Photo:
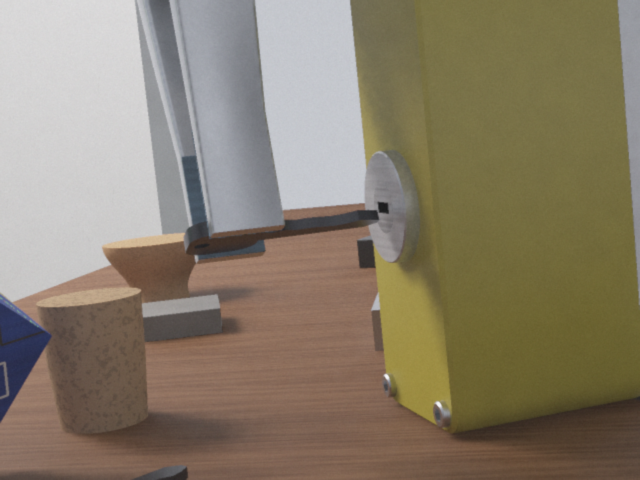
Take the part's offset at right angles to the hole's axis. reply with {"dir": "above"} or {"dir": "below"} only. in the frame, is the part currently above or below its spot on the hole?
{"dir": "below"}

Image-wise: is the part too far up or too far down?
Too far down

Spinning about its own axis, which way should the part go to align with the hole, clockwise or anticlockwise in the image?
It should go clockwise.

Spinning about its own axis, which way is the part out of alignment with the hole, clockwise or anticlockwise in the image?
It's out anticlockwise.

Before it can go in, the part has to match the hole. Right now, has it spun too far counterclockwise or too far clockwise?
counterclockwise
